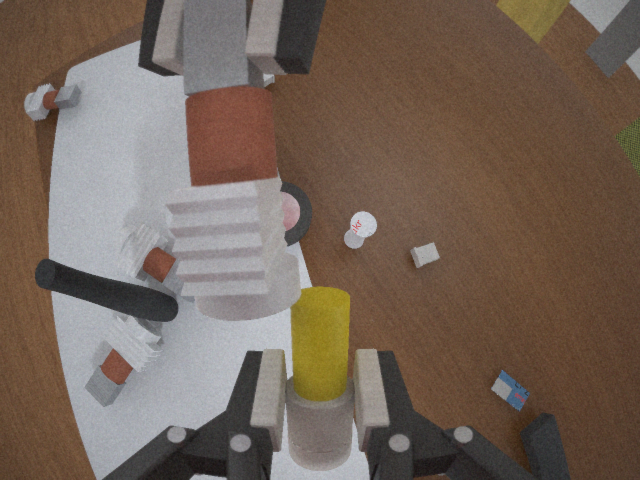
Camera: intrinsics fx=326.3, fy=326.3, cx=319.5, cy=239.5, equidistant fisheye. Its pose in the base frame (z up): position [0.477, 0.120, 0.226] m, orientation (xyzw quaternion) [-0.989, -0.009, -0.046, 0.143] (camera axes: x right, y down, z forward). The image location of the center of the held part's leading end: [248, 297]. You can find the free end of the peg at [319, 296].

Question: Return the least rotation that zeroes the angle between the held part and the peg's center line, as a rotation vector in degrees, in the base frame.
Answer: [-1, 2, -3]

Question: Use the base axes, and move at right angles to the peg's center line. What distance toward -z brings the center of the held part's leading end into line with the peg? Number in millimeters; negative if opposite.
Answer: 3.4

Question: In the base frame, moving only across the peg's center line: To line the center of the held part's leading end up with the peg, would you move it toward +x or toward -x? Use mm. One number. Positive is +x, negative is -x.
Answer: 17.8

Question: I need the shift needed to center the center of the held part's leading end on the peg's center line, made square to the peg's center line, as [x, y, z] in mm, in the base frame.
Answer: [17.8, 2.7, -3.4]

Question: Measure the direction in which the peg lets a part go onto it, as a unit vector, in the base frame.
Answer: [0.05, -0.88, -0.47]

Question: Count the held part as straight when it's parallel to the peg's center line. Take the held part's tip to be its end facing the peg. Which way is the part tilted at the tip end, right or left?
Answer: Right

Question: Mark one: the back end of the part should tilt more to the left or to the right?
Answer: right

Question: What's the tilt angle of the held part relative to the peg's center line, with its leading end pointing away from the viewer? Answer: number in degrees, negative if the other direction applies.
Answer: 1

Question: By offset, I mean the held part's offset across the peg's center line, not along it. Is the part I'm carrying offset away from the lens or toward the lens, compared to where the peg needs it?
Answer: It's offset toward the lens.

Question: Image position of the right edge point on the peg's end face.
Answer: [349, 295]

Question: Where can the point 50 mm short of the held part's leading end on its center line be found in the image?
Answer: [228, 86]

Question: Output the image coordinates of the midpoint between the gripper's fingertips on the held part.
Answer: [220, 66]

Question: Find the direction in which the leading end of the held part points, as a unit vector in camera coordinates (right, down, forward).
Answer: [0.07, 0.97, 0.23]

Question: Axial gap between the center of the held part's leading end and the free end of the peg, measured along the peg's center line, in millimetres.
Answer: 1.9 mm

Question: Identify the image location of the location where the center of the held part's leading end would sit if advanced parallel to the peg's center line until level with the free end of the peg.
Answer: [248, 304]

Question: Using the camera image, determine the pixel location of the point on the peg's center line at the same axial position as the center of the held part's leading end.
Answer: [319, 289]

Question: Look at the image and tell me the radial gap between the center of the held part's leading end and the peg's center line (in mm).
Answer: 18.3 mm

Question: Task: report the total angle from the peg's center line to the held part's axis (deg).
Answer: 4°
